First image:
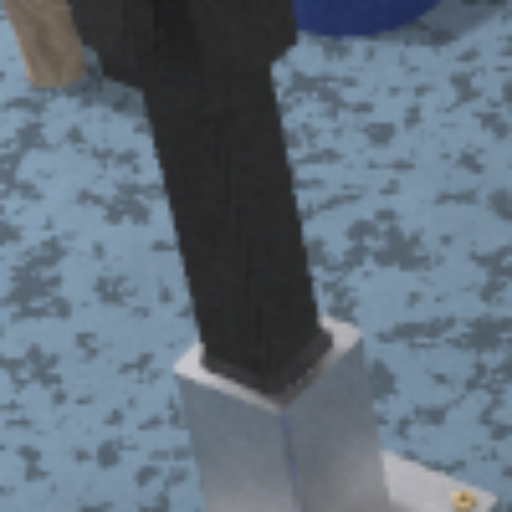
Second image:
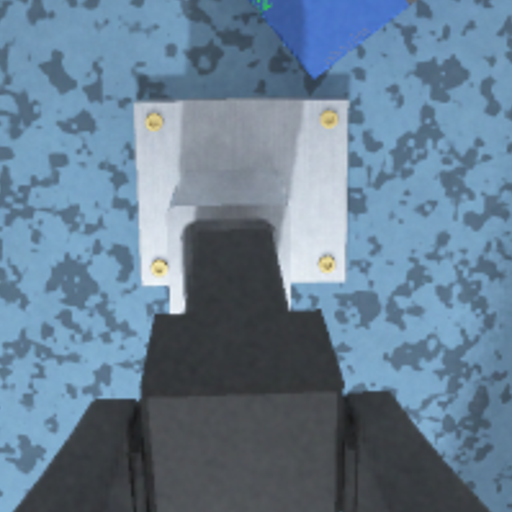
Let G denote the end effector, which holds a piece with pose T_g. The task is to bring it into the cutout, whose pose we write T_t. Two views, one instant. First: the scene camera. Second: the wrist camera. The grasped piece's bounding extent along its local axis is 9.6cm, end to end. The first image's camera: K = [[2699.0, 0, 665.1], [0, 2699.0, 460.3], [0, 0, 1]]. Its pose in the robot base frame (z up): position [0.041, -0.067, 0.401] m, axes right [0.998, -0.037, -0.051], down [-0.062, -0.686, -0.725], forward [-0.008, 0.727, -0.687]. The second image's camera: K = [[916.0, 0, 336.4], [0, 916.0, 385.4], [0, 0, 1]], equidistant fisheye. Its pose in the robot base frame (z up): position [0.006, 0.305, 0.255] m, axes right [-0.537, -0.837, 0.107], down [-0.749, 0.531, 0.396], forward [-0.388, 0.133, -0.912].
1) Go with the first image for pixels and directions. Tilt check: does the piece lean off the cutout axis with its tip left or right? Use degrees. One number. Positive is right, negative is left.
1
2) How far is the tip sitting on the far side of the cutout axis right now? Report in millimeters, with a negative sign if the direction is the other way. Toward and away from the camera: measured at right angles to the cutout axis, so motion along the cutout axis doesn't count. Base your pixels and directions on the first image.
-0.9
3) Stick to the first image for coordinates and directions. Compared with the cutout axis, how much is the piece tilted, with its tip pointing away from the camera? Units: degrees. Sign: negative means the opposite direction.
0
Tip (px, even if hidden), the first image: (263, 341)
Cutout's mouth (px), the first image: (267, 350)
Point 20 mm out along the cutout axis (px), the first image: (252, 271)
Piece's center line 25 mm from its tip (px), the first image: (241, 243)
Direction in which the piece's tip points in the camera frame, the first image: [0.06, 0.72, 0.69]
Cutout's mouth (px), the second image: (229, 264)
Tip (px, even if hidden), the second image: (233, 267)
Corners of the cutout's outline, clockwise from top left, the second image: (182, 222), (274, 220), (274, 306), (186, 308)
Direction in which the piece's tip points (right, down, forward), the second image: [-0.12, -0.40, 0.91]
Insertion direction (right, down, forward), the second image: [-0.11, -0.40, 0.91]
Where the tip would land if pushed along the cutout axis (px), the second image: (233, 263)
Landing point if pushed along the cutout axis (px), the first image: (265, 353)
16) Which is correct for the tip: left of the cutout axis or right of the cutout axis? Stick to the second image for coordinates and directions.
Right
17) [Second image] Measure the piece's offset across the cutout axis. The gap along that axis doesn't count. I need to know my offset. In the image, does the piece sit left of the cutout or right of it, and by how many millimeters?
Right of it, 1.0 mm
